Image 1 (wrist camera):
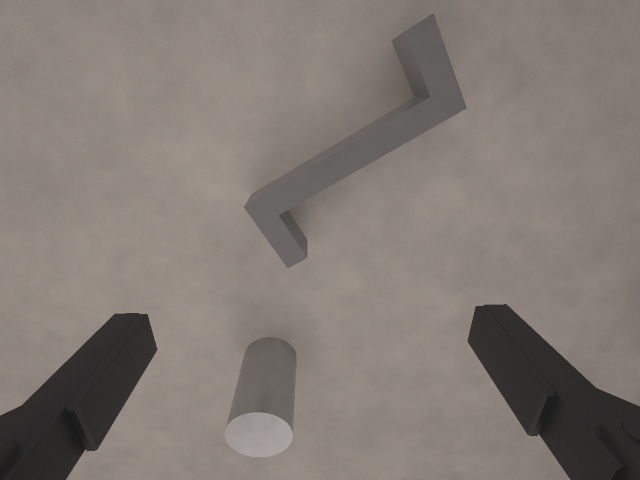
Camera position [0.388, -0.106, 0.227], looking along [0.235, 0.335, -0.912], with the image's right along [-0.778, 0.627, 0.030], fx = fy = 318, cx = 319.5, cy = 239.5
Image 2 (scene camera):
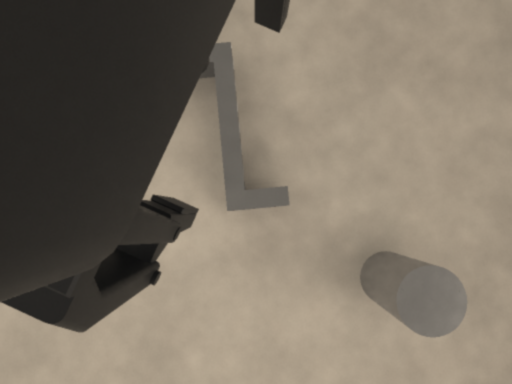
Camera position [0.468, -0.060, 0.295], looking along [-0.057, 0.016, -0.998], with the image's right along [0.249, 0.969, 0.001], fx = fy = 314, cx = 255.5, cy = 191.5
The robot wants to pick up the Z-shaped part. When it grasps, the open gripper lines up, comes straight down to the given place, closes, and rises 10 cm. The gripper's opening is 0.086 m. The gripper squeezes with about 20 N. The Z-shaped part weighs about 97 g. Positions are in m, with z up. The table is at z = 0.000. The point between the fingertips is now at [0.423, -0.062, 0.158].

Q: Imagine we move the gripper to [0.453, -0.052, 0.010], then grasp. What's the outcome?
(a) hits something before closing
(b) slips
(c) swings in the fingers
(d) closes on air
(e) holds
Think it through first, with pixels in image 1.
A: Open fingertips: [229, 223] and [347, 221]
Their height above the table: 0.010 m
Way in: clear.
The fingers overlap it by 0.021 m from their tips.
Width at the pads: 0.025 m
Once gripped, the pads press on it head-on.
Weight: about 97 g
Center of mass: [346, 156], 0.068 m horizontally from the middle of where it's gripped
The pads can hold that.
Answer: e
